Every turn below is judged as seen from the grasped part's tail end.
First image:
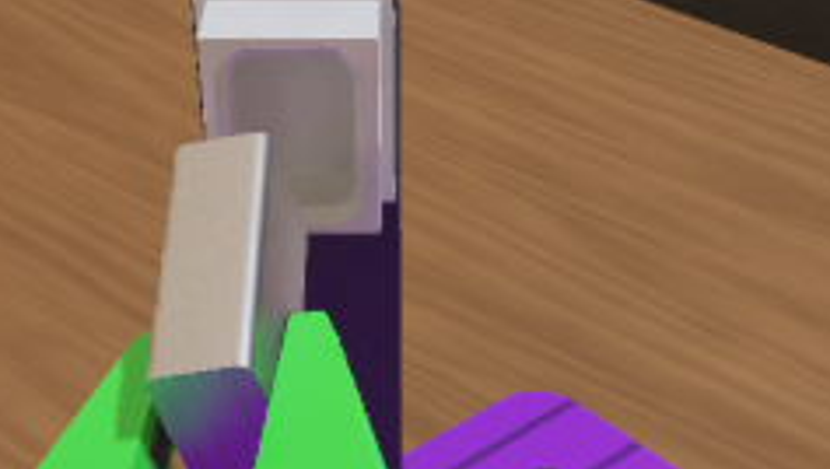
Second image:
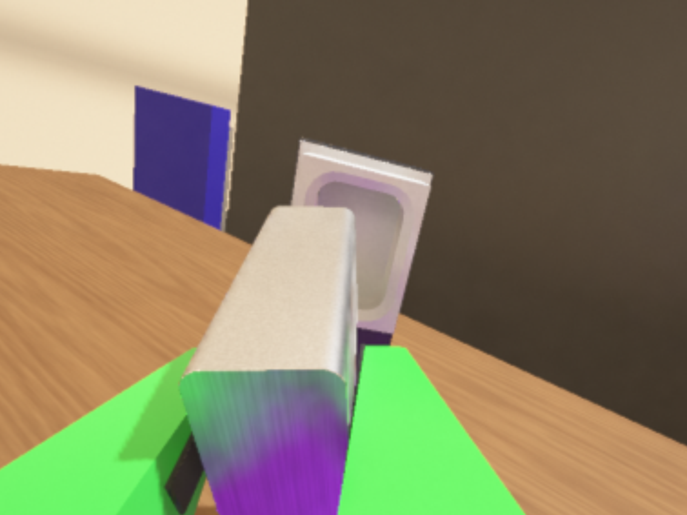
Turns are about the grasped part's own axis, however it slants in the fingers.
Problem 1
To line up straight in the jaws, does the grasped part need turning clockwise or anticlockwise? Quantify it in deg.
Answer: Anticlockwise, 3°
